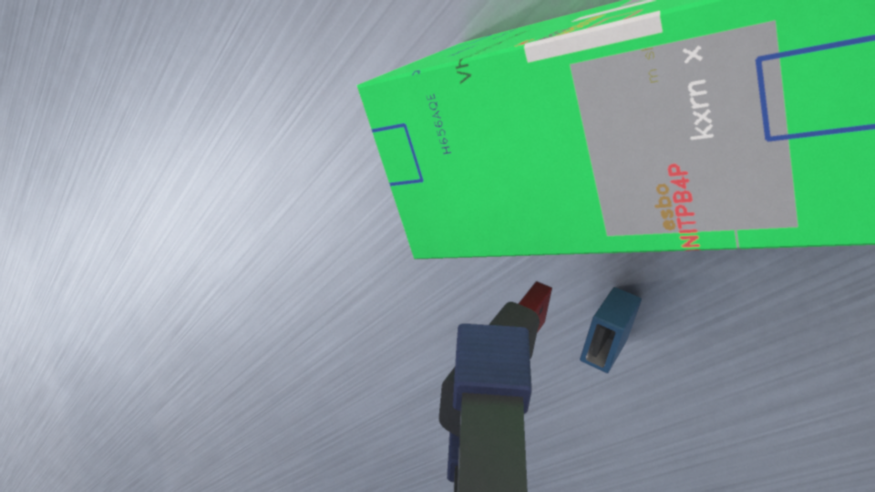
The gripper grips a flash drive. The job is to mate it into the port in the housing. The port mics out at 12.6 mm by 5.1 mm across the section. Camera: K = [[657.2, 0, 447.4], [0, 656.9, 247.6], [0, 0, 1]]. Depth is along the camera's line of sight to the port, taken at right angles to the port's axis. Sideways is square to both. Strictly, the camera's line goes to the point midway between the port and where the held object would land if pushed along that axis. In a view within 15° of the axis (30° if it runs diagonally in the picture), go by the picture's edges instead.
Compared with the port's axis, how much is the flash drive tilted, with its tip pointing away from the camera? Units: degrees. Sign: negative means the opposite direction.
-4.2

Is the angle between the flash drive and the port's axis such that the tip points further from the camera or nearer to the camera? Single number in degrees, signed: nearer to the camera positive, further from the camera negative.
4.2

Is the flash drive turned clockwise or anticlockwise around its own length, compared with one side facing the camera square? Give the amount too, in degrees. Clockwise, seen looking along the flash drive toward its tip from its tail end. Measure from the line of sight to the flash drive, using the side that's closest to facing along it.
anticlockwise, 18.5°

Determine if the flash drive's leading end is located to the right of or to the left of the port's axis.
left

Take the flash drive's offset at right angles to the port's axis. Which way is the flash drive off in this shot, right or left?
It's off to the left.

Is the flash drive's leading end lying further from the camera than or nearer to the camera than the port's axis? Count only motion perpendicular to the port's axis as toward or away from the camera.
nearer

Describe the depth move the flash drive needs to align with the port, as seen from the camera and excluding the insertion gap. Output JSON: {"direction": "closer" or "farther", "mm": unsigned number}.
{"direction": "farther", "mm": 5.3}
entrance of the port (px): (600, 346)
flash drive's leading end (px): (540, 301)
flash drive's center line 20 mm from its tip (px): (504, 350)
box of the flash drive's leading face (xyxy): [529, 279, 553, 322]
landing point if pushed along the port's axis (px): (550, 290)
